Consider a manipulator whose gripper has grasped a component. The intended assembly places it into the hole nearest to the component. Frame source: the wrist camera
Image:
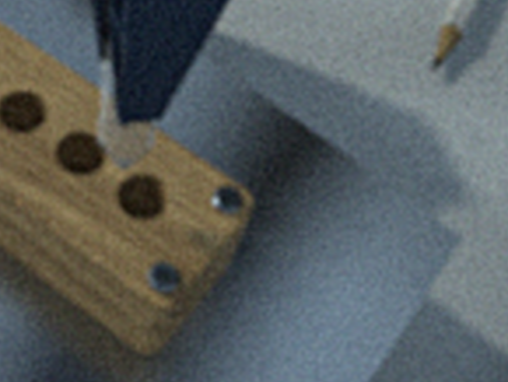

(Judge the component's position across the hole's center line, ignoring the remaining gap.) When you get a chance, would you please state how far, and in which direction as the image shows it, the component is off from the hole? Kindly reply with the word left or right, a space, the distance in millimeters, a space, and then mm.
left 5 mm
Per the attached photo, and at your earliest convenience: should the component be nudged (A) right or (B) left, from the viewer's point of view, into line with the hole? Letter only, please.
A
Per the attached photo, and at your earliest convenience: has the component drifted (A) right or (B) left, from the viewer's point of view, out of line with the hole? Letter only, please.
B
